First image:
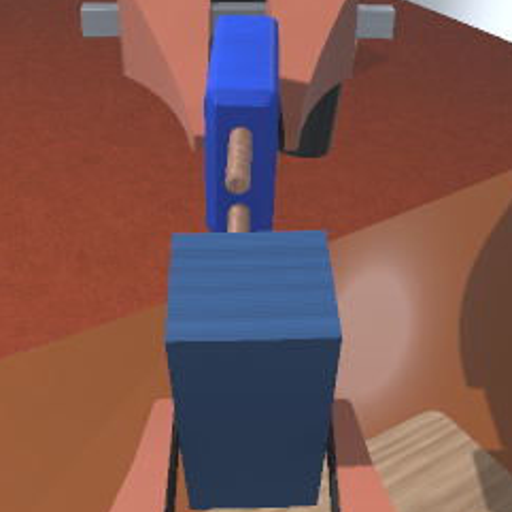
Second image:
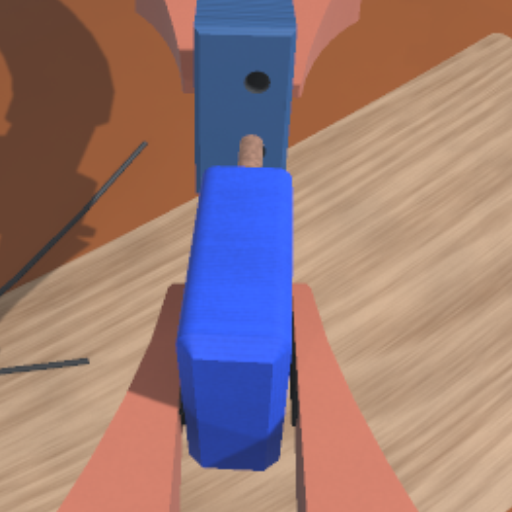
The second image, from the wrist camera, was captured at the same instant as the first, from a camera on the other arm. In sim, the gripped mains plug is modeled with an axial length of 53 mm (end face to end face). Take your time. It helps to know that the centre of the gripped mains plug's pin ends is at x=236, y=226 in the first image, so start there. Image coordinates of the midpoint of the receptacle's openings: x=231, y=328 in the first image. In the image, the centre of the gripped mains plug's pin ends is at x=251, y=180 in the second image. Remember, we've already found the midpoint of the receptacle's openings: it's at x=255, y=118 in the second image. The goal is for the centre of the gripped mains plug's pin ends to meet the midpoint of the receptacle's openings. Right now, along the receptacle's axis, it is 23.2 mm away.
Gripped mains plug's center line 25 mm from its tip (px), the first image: x=241, y=147
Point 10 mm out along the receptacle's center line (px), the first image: x=230, y=283
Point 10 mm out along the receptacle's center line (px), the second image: x=256, y=145
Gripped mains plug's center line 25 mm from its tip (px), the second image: x=244, y=277
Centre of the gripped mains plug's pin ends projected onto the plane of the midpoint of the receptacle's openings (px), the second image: x=249, y=113
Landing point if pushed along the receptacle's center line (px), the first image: x=239, y=322

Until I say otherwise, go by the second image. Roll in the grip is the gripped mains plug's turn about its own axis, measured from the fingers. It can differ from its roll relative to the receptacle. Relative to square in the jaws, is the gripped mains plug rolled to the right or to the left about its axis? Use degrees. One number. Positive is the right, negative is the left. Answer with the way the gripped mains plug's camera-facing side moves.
0

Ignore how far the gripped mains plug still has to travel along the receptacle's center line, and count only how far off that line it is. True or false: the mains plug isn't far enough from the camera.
True

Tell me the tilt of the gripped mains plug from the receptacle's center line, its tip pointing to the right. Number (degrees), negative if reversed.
3

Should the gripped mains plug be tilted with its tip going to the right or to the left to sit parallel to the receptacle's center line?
Left

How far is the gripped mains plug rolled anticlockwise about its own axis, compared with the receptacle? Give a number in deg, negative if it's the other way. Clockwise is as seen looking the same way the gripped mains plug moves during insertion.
2

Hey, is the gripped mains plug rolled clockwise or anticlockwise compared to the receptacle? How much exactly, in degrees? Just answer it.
2 degrees anticlockwise

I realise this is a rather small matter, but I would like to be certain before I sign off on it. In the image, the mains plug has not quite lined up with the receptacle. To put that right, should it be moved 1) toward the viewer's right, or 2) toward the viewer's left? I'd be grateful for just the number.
1

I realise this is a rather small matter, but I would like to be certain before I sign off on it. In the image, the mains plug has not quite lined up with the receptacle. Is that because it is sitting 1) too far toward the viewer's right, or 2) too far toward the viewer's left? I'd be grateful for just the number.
2

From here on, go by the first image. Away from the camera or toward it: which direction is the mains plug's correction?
Away from the camera.

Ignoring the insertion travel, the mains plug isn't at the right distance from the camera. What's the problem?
It's too close to the camera.
